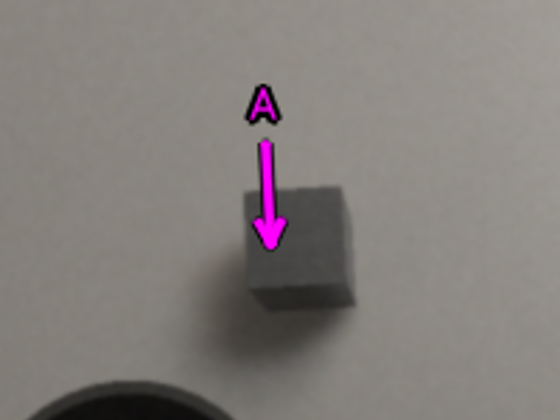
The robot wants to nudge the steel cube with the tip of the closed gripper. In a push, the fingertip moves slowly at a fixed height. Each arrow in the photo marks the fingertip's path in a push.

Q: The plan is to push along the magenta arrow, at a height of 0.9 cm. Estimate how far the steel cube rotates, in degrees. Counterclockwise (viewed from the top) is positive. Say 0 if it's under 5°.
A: 26
